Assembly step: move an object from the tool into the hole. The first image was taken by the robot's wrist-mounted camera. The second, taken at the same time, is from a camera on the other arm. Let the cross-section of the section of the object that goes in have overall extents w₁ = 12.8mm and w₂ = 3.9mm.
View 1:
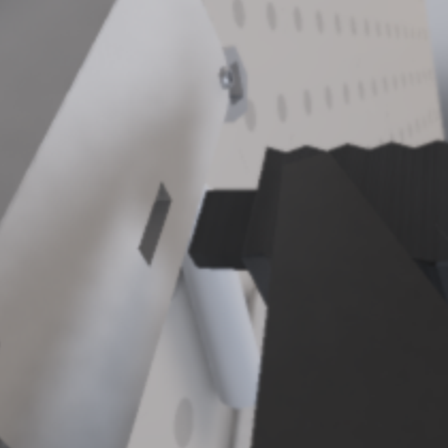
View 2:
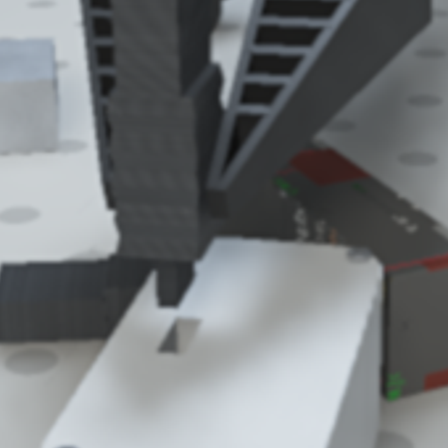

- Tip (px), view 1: (200, 227)
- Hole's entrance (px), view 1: (155, 223)
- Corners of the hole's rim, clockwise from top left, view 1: (161, 180), (172, 200), (149, 268), (137, 248)
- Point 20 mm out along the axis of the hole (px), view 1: (269, 224)
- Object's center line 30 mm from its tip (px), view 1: (391, 231)
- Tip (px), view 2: (176, 293)
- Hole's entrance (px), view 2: (180, 335)
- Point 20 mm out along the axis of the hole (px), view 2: (175, 234)
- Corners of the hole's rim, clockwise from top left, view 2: (176, 316), (203, 318), (184, 354), (155, 352)
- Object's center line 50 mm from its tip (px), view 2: (163, 22)
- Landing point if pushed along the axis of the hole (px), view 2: (178, 333)
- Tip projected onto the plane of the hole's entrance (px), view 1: (156, 227)
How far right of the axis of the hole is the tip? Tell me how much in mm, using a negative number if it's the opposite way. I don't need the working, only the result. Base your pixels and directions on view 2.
0
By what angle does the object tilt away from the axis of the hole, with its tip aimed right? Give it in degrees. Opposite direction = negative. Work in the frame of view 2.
0
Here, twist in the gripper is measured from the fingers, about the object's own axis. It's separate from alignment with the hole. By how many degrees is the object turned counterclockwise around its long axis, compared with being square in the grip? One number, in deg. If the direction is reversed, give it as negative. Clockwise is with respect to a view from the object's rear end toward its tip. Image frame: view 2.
0
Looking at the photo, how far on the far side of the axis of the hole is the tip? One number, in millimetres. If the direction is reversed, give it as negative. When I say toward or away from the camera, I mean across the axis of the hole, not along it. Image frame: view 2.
+1
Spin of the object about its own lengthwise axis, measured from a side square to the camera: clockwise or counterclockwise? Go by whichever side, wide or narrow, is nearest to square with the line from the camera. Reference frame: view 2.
Clockwise
